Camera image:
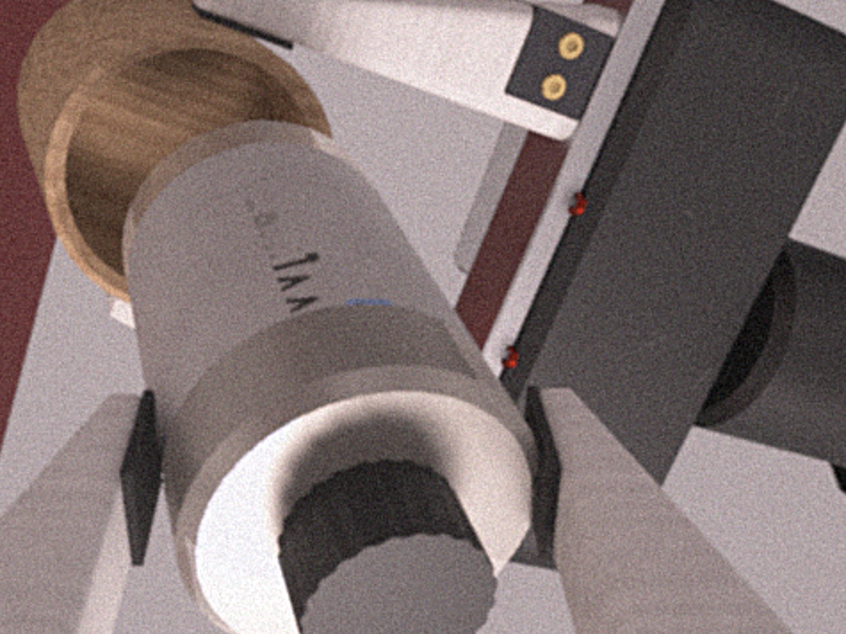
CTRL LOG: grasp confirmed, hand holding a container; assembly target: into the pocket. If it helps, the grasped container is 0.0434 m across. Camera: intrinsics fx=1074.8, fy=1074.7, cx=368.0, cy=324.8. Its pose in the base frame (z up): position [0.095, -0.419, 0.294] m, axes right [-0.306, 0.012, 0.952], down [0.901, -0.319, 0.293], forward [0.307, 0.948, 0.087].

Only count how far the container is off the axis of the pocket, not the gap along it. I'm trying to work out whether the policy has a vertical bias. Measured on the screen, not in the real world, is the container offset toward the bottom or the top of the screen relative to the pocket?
Bottom
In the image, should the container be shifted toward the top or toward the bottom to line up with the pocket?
Toward the top
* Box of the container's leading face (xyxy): [134, 127, 365, 336]
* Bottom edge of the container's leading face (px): [256, 335]
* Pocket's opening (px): [197, 179]
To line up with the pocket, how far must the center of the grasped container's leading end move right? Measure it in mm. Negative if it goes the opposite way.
-5.9
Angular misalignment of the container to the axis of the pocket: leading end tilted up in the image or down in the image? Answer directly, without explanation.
Up
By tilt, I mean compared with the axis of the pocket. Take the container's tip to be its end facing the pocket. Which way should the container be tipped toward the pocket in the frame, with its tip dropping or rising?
dropping
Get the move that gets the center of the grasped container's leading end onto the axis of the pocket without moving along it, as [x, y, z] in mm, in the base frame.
[-4.3, -3.0, -7.1]
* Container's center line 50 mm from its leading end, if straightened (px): [356, 369]
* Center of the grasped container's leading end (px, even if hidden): [253, 238]
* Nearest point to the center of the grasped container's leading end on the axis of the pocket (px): [216, 205]
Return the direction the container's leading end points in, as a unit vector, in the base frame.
[-0.15, 0.93, -0.34]
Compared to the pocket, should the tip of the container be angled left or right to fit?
Left.
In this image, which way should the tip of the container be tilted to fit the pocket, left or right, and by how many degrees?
Left, 5 degrees
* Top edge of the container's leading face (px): [250, 128]
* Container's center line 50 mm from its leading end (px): [323, 415]
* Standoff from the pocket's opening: 14.1 mm
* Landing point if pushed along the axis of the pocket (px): [232, 211]
